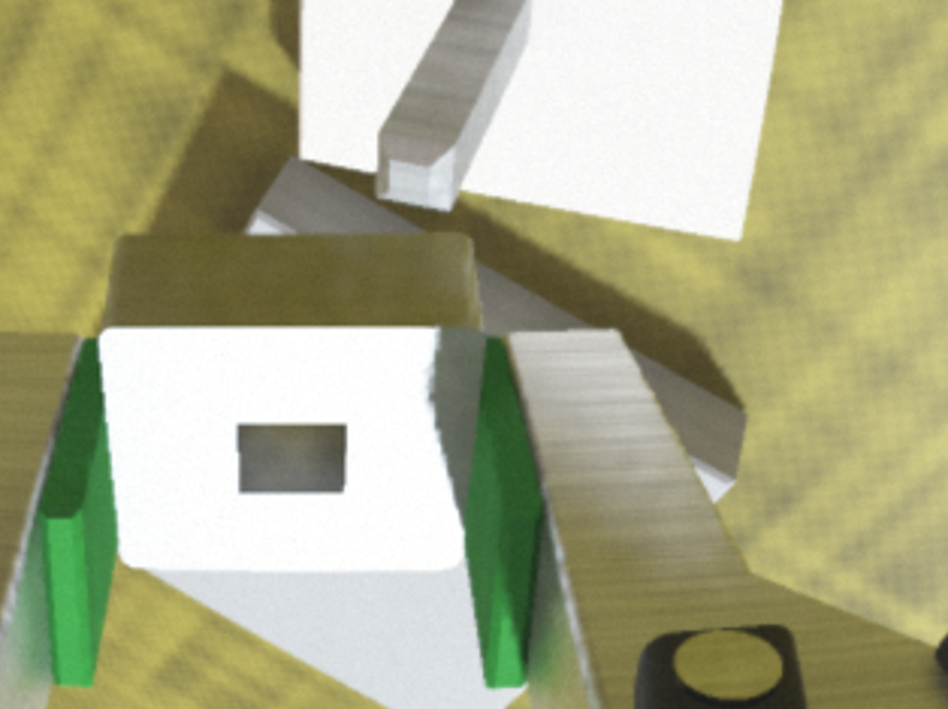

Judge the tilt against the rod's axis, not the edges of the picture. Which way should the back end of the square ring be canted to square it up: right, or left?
It should be canted left.
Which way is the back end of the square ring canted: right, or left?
It's canted right.
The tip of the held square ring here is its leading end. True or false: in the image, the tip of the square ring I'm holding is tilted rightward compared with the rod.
False
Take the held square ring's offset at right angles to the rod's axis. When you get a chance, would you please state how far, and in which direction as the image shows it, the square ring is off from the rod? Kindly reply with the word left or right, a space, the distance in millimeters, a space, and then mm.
left 1.1 mm
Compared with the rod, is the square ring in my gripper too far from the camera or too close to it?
It's too close to the camera.
